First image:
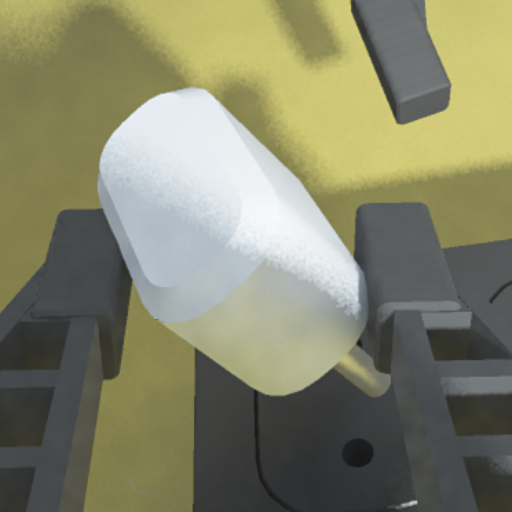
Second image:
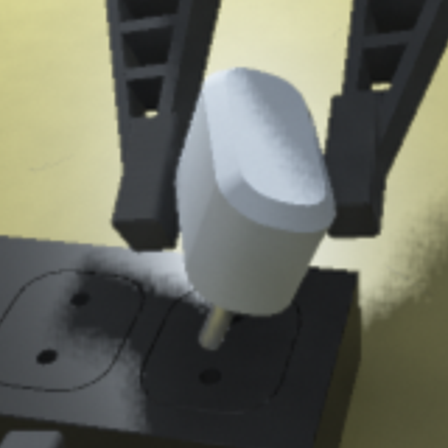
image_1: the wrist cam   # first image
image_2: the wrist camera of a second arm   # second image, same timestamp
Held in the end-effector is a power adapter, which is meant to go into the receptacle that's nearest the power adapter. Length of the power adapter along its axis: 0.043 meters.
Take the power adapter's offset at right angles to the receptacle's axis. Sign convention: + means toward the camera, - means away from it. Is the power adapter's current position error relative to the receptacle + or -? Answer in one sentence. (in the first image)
The error is -.

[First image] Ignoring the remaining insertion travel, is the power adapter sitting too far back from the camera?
Yes.

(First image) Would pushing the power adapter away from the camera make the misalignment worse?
Yes

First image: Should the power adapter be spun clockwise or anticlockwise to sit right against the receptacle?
clockwise

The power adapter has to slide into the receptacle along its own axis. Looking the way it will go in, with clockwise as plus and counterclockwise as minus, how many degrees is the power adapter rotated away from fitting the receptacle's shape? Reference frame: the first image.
-22°

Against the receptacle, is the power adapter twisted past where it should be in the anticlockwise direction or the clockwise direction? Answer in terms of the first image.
anticlockwise

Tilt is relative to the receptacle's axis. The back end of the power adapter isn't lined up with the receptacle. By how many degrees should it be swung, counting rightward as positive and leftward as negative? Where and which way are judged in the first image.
+25°

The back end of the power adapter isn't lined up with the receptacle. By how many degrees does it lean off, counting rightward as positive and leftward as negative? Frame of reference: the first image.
-25°

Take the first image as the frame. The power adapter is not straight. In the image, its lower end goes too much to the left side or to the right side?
right

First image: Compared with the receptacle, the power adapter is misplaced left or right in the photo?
Right

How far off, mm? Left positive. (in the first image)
-1.7 mm

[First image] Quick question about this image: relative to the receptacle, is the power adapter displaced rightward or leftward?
It's displaced rightward.

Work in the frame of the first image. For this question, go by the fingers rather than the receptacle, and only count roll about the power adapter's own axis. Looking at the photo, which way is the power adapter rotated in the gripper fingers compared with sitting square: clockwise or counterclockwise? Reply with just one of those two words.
counterclockwise
